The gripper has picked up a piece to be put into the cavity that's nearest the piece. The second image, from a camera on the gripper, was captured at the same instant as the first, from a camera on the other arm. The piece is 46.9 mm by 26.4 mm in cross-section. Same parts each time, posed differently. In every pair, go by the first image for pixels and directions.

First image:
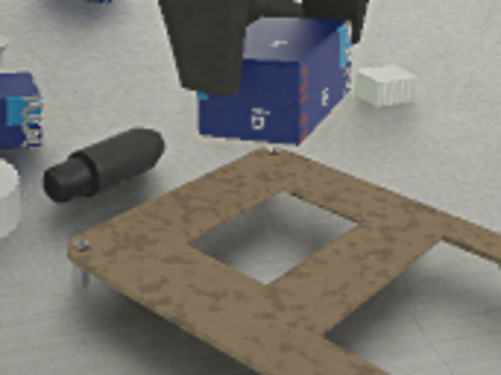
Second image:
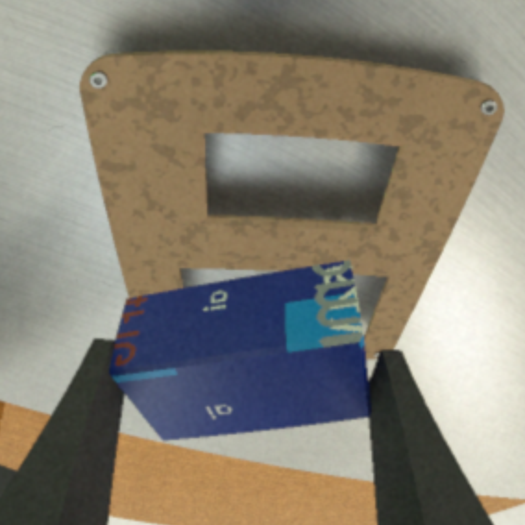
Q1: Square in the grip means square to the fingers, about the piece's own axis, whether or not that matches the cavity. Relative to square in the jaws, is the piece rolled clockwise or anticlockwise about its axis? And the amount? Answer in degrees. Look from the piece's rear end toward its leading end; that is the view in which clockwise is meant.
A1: Anticlockwise, 16°

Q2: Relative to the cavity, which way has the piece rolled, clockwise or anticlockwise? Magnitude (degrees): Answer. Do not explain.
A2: Anticlockwise, 16°

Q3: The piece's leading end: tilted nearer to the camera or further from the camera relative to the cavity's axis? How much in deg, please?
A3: Nearer, 4°
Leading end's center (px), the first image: (279, 113)
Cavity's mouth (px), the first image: (275, 229)
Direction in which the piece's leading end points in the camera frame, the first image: [0.06, 0.94, 0.33]

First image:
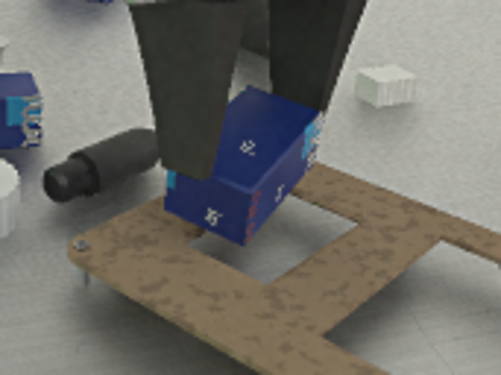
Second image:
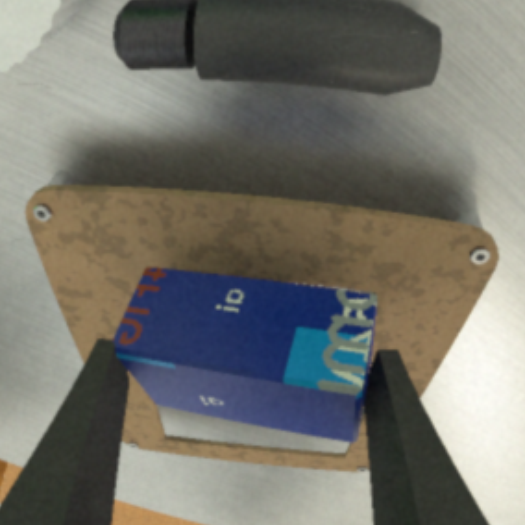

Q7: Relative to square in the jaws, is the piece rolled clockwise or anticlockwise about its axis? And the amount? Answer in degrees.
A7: Anticlockwise, 11°

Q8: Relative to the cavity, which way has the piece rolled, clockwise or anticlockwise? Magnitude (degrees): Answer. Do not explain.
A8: Anticlockwise, 10°

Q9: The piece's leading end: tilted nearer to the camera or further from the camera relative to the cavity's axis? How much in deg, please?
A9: Further, 12°
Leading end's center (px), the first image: (241, 187)
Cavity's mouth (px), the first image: (275, 229)
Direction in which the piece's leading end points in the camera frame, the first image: [-0.06, 0.80, 0.59]

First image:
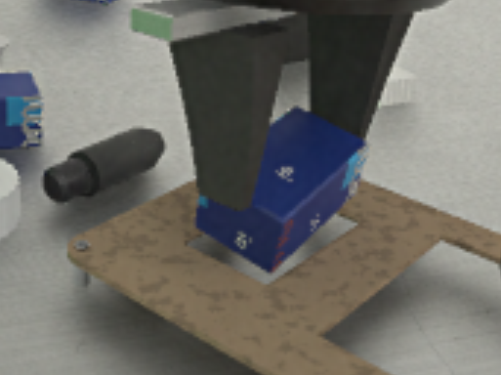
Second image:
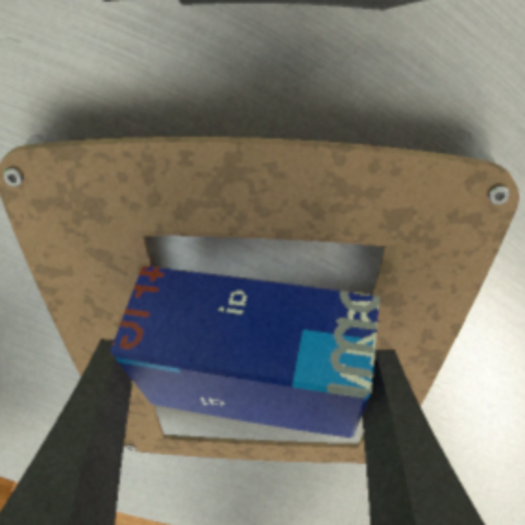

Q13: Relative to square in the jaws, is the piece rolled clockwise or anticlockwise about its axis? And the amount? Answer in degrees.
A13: Anticlockwise, 7°

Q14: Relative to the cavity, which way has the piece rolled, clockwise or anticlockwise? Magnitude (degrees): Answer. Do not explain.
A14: Anticlockwise, 3°

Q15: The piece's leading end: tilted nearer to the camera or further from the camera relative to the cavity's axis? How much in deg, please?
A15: Further, 13°
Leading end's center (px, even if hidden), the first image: (277, 211)
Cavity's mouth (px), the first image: (275, 229)
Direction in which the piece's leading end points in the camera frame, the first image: [-0.10, 0.78, 0.62]

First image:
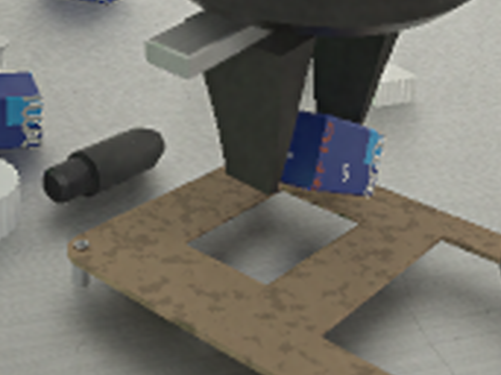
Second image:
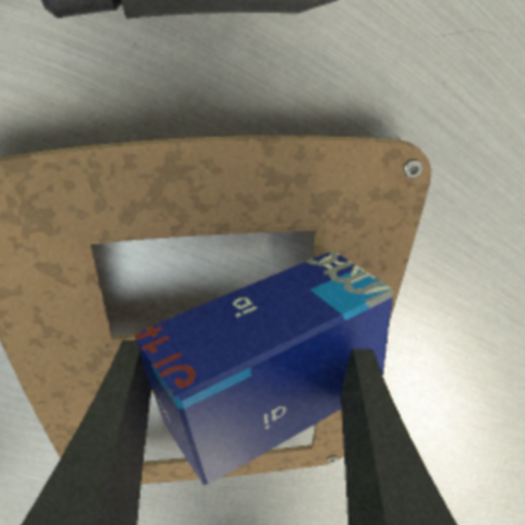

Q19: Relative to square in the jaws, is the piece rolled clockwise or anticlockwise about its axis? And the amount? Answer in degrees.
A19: Anticlockwise, 9°

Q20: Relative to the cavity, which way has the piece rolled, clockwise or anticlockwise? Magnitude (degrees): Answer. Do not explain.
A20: Anticlockwise, 5°

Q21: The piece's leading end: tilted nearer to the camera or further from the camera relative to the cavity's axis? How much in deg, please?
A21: Nearer, 24°
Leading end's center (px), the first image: (302, 184)
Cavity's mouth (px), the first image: (275, 229)
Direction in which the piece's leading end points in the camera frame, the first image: [-0.21, 0.98, 0.02]
